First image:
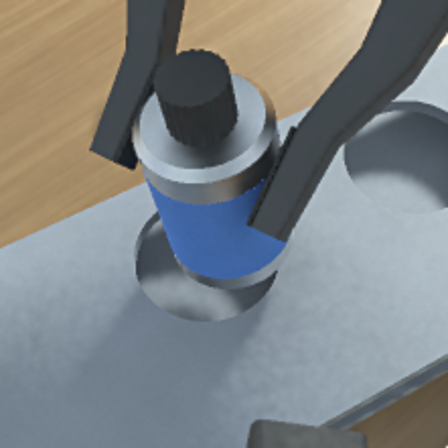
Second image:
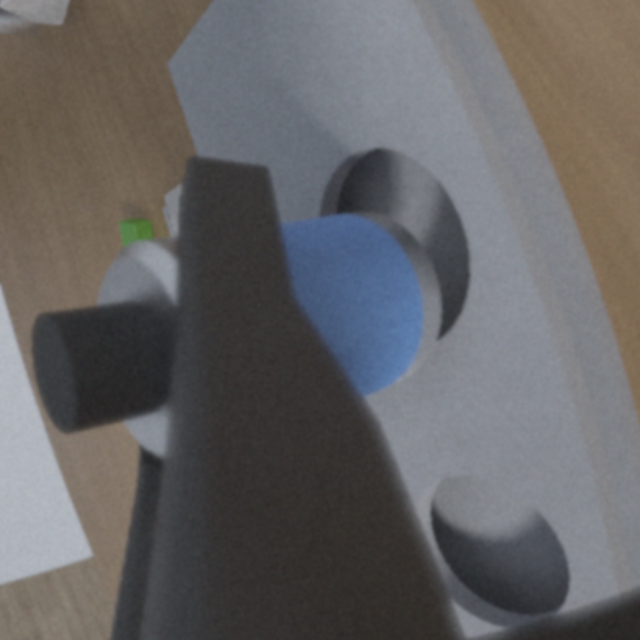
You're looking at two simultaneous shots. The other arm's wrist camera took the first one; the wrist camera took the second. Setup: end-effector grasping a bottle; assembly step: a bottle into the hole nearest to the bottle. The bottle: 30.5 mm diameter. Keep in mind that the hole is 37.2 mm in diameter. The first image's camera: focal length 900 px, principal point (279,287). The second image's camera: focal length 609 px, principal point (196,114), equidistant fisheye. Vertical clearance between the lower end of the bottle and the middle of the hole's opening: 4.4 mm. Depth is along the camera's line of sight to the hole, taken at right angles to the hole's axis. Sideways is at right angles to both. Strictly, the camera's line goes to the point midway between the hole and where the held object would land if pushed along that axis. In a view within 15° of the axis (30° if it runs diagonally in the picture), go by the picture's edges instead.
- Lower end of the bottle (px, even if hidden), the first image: (234,240)
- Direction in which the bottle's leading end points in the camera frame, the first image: [0.10, 0.50, 0.86]
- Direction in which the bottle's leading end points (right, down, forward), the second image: [0.83, 0.01, 0.55]
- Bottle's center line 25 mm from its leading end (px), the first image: (218,180)
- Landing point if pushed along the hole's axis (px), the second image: (392,289)
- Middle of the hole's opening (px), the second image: (386,251)

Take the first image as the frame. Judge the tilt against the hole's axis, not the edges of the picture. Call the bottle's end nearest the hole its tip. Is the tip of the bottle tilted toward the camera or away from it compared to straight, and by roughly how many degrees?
Toward the camera, 4°
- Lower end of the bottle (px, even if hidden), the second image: (375,297)
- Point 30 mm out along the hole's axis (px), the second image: (247,300)

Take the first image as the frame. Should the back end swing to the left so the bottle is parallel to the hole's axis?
No

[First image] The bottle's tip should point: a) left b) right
a
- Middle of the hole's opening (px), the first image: (207,255)
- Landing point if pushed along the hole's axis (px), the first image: (234,249)

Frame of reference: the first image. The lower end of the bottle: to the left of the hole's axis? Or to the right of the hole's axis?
Right

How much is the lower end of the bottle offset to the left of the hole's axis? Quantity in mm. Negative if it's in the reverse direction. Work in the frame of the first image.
-7
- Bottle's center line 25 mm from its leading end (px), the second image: (265,328)
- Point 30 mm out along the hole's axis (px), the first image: (201,190)

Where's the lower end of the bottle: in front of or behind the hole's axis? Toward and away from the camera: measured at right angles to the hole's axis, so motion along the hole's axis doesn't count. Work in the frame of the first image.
Behind

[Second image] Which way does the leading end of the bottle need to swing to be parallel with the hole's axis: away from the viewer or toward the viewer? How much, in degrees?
Toward, 7 deg

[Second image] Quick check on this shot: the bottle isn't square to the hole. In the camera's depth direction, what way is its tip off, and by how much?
Away from the camera, 7°
